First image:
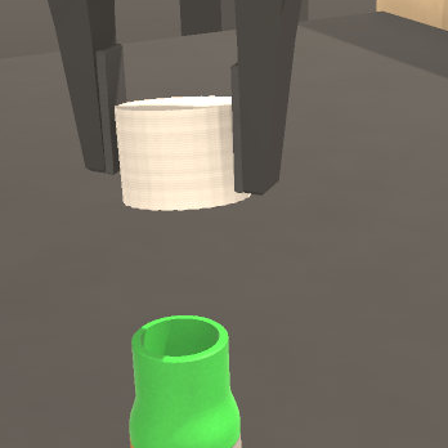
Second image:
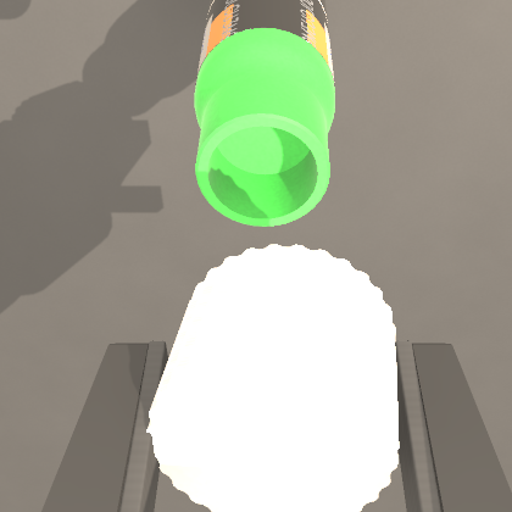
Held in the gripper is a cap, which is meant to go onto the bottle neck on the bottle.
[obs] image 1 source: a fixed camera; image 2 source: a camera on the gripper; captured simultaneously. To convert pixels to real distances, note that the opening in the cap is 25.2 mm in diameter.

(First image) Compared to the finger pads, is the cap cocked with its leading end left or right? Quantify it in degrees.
6° right

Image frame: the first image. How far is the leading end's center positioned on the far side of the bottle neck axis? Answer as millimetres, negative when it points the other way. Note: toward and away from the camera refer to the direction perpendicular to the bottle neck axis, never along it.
-2.5

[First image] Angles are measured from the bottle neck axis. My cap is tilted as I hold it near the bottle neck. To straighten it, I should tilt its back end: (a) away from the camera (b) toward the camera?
b

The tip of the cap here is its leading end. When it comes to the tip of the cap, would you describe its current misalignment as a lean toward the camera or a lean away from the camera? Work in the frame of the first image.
Toward

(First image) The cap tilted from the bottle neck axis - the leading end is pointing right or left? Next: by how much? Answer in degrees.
1° right
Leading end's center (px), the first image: [187, 197]
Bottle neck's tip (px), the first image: [180, 336]
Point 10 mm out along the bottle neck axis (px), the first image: [178, 300]
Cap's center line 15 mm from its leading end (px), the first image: [182, 131]
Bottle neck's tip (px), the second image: [262, 175]
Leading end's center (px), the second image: [289, 334]
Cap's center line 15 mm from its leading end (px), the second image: [277, 410]
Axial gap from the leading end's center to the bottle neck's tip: 37.3 mm
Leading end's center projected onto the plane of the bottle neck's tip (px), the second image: [287, 177]
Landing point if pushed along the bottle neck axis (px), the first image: [195, 340]
